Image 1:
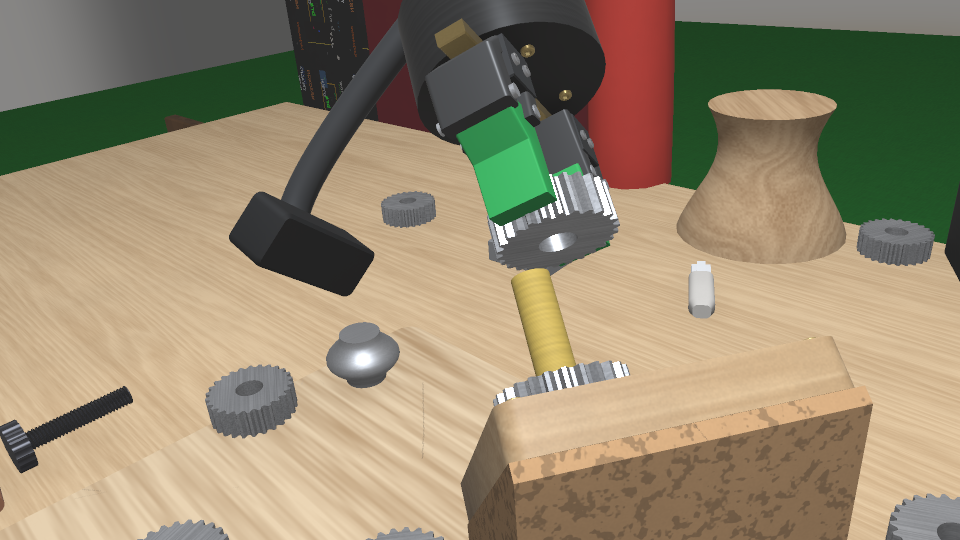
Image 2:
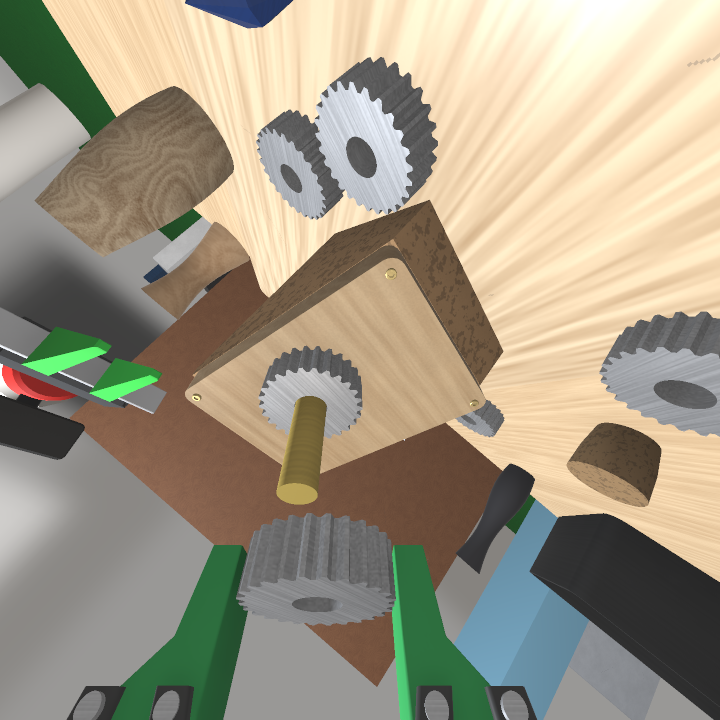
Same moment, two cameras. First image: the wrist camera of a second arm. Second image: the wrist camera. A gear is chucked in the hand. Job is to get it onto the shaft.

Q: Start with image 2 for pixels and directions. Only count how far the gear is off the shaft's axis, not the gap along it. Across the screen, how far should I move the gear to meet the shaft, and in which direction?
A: 9.5 mm to the left
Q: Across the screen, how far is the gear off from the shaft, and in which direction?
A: 9.5 mm to the right
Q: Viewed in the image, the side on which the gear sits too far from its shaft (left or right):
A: Right
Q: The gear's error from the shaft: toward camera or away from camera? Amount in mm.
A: Away from camera, 8.8 mm.
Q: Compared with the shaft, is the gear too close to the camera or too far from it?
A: Too far
